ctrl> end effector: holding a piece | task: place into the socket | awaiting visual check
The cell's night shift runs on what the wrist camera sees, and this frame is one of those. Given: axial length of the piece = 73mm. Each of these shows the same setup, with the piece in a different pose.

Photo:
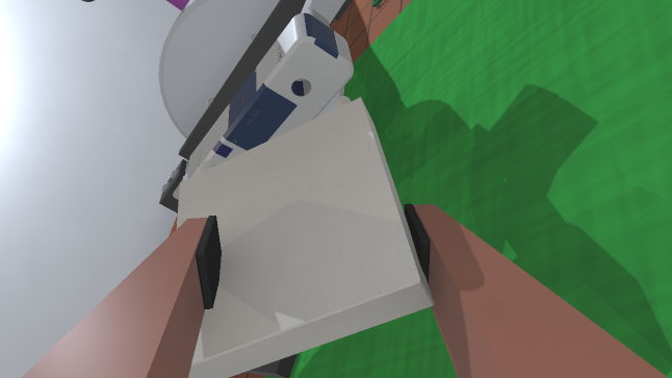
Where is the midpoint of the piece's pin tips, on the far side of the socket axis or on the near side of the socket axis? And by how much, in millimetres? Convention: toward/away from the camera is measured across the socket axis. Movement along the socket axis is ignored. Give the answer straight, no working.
Near side, 8 mm
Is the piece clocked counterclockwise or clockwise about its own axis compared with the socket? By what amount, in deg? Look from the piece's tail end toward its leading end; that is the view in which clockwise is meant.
Clockwise, 26.9°
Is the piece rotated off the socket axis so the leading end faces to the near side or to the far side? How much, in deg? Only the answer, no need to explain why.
Near side, 0.2°
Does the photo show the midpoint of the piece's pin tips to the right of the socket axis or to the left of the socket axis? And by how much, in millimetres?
Right, 4 mm
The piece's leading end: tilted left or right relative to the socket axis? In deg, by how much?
Left, 2.7°
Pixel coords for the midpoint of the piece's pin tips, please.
[272, 135]
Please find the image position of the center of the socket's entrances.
[258, 139]

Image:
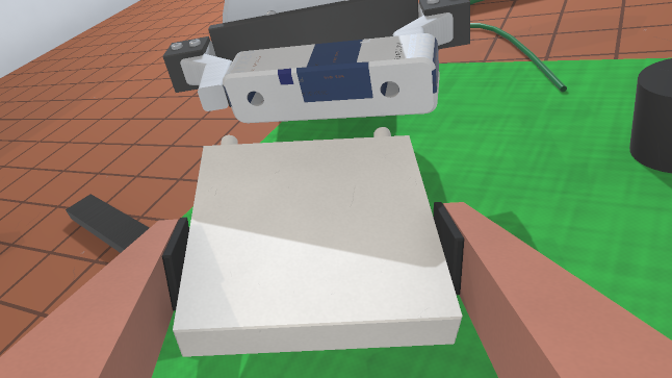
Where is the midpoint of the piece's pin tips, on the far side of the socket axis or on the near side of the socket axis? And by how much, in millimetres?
0 mm
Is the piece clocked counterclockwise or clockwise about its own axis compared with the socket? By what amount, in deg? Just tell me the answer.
Clockwise, 10.3°
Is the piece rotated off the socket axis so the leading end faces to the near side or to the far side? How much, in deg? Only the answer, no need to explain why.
Far side, 6.7°
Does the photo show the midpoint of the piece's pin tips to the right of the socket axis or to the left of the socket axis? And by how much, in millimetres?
0 mm
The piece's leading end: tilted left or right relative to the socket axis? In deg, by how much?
Left, 12.9°
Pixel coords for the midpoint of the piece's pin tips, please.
[305, 136]
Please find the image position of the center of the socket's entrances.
[319, 94]

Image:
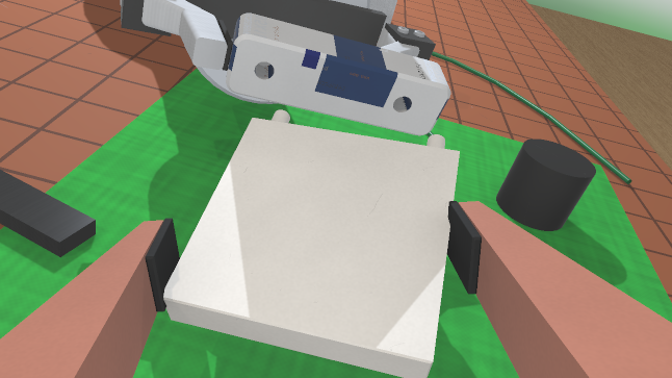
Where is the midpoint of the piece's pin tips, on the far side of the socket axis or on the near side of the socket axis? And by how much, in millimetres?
Far side, 3 mm
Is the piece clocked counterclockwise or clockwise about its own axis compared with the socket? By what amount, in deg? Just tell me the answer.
Counterclockwise, 17.0°
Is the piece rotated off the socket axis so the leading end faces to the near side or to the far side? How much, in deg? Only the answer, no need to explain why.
Near side, 2.7°
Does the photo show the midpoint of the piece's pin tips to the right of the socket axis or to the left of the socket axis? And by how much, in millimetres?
Right, 5 mm
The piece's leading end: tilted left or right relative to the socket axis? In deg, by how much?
Right, 18.1°
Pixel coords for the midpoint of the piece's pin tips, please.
[357, 127]
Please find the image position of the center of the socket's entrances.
[335, 88]
